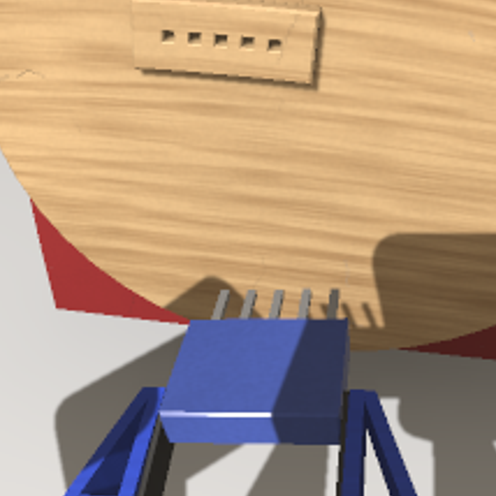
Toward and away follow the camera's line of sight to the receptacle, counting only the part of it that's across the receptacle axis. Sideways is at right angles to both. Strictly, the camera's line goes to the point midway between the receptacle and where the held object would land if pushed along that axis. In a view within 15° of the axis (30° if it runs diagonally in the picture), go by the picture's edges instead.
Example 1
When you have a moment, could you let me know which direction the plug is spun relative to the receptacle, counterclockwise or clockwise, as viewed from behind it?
Counterclockwise
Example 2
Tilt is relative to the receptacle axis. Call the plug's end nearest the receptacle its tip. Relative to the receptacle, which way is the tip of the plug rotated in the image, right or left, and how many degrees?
Right, 2 degrees
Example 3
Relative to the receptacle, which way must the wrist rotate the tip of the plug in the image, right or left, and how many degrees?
Left, 2 degrees
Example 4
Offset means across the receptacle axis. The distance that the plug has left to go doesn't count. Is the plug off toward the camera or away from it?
away
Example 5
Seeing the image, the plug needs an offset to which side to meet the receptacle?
The left
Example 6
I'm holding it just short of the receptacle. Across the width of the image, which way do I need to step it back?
To the left.
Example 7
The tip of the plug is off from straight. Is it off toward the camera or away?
away
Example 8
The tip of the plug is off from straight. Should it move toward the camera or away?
toward
